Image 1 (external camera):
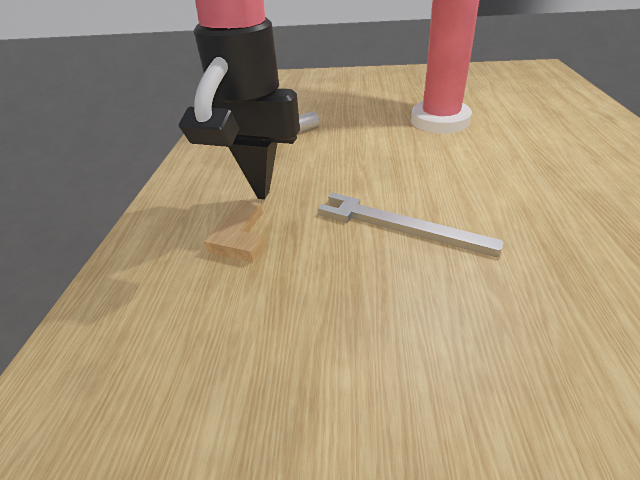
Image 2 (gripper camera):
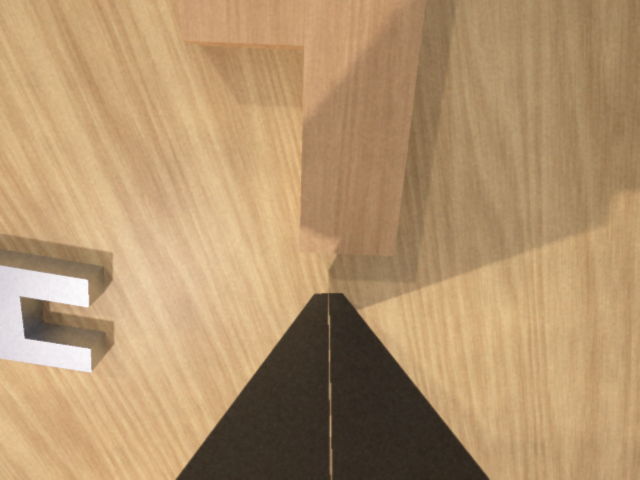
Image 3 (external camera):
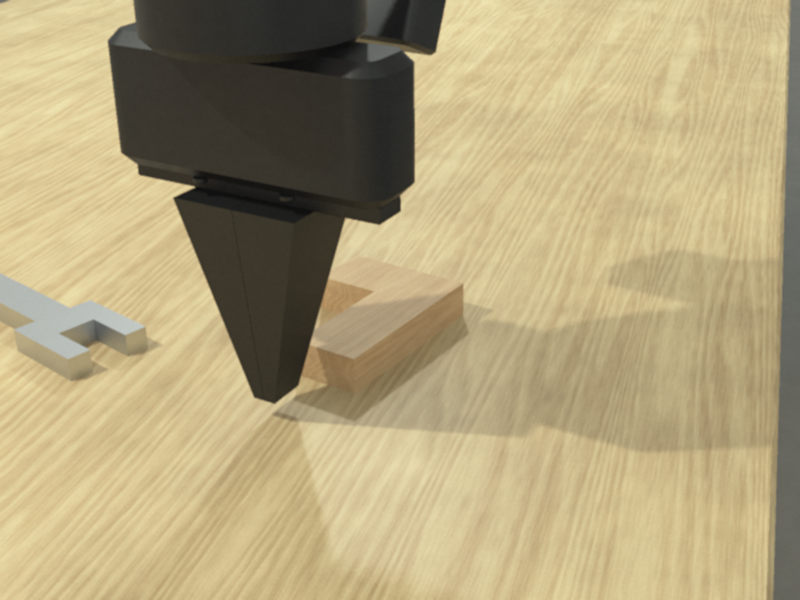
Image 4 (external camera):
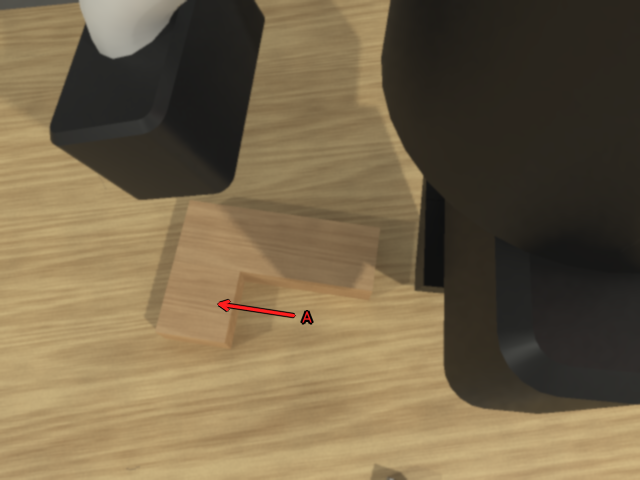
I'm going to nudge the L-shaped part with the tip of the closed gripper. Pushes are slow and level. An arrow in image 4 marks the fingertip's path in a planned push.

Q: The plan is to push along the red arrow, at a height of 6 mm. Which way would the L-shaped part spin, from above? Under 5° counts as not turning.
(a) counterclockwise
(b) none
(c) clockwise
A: c
